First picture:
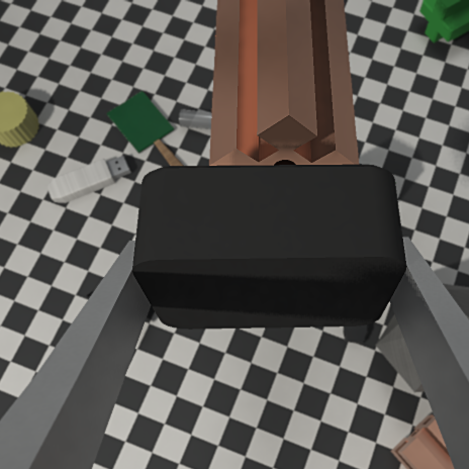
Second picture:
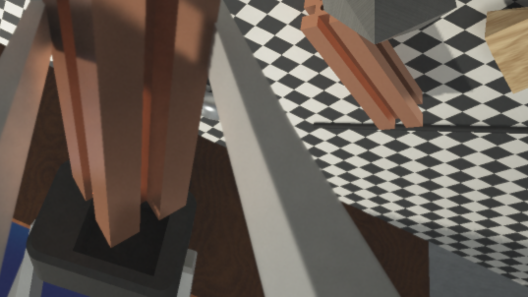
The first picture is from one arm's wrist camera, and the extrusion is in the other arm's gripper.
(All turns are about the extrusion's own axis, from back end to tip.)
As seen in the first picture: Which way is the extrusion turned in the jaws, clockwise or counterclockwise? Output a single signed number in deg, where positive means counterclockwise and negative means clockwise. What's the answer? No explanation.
-29

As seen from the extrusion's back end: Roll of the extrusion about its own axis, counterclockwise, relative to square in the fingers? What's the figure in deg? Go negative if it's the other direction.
29

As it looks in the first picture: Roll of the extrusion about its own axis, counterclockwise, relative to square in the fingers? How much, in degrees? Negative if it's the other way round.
-29

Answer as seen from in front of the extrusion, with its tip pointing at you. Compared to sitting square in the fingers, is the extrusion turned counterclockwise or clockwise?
Clockwise
